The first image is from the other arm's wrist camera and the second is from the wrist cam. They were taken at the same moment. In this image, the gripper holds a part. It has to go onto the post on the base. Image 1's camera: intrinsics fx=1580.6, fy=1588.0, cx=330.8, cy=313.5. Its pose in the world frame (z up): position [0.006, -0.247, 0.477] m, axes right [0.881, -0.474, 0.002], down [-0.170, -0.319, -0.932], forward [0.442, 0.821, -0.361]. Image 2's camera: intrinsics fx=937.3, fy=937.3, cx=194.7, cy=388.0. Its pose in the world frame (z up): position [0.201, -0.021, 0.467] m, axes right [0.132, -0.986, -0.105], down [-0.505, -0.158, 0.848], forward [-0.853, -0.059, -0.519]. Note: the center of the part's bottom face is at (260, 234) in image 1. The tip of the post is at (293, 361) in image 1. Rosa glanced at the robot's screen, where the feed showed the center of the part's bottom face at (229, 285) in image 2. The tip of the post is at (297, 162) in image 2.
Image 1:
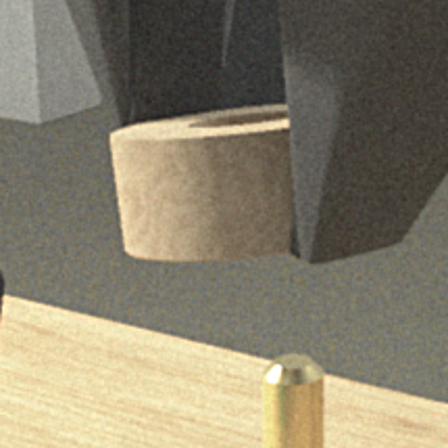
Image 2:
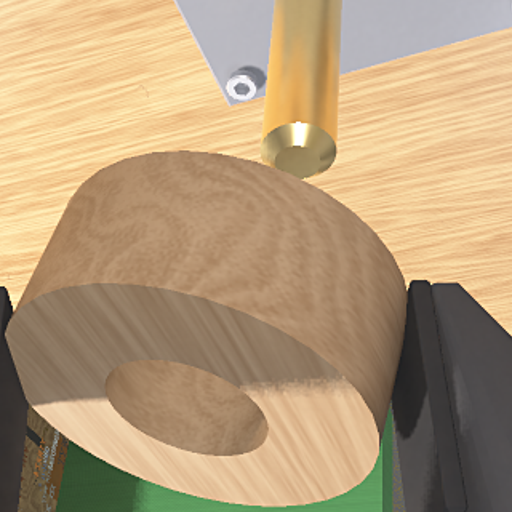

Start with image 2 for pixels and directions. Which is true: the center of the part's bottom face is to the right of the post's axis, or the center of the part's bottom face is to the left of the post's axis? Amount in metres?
left, 0.007 m

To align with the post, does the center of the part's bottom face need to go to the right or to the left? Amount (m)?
right, 0.007 m

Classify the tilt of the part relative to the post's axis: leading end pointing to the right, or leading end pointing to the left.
right

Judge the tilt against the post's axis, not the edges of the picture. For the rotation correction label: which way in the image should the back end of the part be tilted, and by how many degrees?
Right, 11°

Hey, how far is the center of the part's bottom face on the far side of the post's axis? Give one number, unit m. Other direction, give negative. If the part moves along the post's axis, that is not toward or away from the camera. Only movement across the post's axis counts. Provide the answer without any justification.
0.001

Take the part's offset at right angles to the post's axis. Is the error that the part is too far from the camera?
Yes
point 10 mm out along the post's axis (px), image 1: (292, 303)
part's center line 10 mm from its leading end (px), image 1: (253, 171)
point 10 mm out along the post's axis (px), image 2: (293, 220)
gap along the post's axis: 0.020 m
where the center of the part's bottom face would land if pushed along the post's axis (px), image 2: (242, 166)
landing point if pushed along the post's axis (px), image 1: (261, 349)
